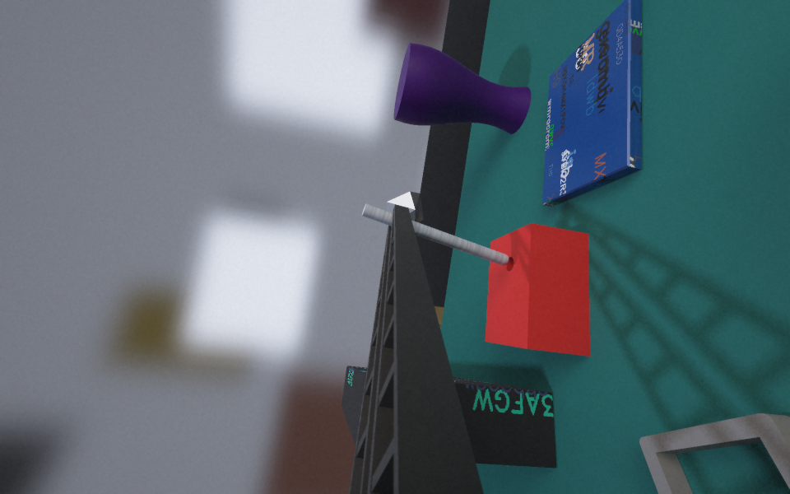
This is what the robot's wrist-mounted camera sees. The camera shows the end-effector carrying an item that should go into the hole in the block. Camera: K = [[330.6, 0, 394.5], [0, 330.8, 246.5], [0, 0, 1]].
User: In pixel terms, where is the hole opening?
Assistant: (509, 264)
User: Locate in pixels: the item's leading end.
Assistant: (507, 261)
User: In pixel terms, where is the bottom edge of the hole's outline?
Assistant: (508, 271)
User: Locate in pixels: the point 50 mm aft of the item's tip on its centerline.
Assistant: (398, 222)
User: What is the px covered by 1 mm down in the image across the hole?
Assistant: 2.3
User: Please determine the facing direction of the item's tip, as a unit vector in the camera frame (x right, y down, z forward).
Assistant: [0.93, 0.32, 0.20]
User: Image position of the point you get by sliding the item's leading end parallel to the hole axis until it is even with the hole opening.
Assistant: (514, 262)
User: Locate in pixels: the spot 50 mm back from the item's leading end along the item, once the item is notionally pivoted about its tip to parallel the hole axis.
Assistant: (392, 242)
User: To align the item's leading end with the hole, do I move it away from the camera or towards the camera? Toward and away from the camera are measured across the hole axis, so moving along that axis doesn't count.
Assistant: Away
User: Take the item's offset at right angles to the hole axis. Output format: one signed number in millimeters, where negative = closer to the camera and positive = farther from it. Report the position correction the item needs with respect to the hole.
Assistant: 3.1
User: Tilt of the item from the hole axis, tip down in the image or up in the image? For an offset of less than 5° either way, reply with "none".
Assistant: Down
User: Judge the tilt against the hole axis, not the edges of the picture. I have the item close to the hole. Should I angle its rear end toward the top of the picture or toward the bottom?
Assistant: Bottom
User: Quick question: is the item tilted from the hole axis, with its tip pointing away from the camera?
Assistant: Yes
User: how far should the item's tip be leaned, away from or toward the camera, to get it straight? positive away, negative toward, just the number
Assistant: -2.5°
